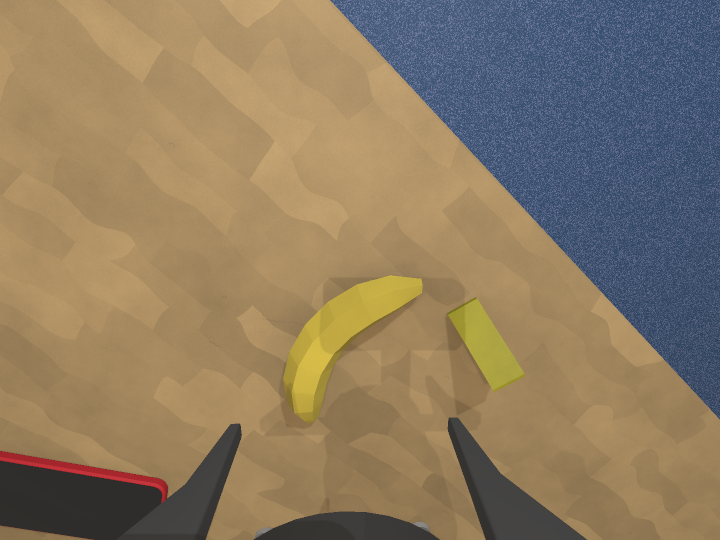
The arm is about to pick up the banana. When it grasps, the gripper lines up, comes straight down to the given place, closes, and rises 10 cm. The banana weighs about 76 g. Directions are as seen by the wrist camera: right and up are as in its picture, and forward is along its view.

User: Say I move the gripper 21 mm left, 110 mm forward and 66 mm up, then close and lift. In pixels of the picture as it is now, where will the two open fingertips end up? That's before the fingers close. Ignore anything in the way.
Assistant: (260, 262) and (379, 260)

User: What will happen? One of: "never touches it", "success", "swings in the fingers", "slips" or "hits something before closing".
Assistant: never touches it

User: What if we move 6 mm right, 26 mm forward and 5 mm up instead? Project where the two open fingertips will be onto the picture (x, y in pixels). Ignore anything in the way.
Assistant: (271, 395) and (447, 390)

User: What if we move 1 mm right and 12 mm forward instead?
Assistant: (252, 418) and (444, 412)

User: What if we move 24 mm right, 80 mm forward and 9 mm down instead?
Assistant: (324, 389) and (458, 385)

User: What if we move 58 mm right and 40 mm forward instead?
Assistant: (385, 395) and (547, 391)
